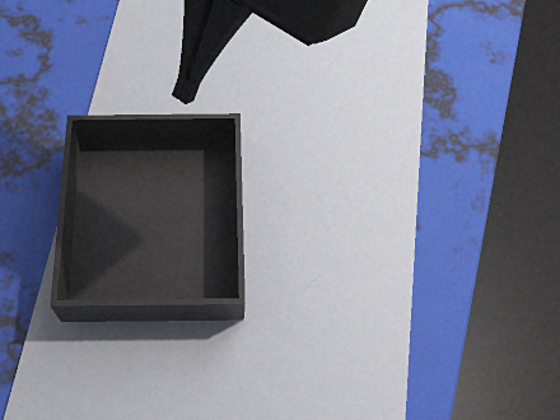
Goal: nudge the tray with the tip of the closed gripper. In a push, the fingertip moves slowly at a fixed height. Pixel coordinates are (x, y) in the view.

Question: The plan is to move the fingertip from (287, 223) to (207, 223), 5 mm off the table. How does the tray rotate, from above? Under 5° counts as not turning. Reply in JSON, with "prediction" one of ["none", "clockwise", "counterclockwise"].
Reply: {"prediction": "none"}
